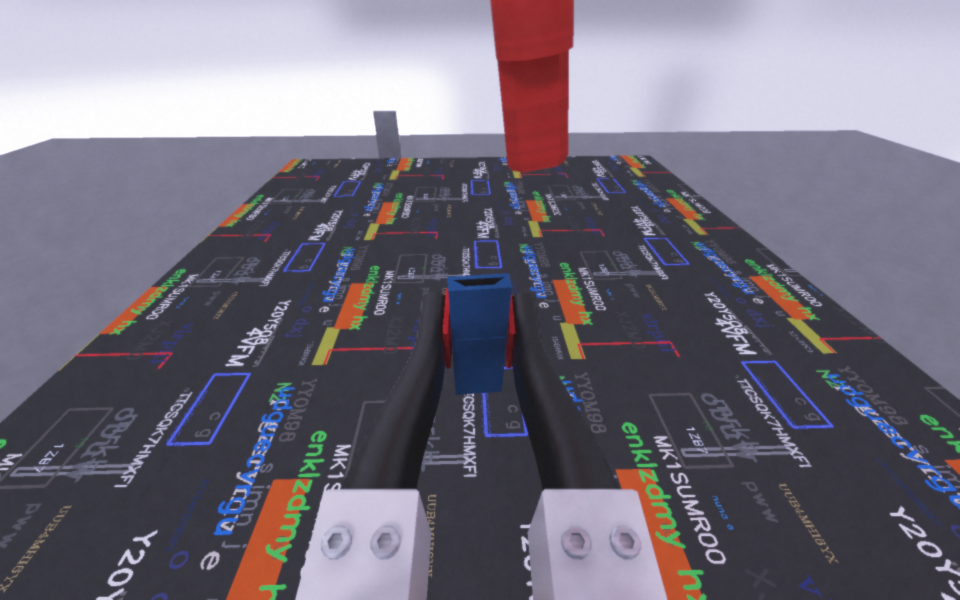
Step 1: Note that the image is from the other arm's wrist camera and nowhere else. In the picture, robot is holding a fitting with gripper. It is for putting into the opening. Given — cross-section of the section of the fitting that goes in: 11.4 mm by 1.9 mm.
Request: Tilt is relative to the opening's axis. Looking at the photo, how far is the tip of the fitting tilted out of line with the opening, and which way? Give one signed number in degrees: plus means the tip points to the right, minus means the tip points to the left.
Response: 9.3°
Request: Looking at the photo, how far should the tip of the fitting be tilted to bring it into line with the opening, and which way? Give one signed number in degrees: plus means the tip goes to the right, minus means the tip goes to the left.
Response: -9.3°
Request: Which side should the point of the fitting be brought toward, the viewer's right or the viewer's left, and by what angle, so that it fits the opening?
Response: The viewer's left, 9.3°
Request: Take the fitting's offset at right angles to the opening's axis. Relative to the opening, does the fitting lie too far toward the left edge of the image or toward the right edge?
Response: It lies too far toward the right edge.
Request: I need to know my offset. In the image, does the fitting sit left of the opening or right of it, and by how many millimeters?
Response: Right of it, 11.2 mm
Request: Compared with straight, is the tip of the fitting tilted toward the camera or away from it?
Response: The tip is tilted 4.9° toward the camera.
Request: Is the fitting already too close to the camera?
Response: Yes
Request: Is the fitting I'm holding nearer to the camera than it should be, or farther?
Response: It's nearer than it should be.
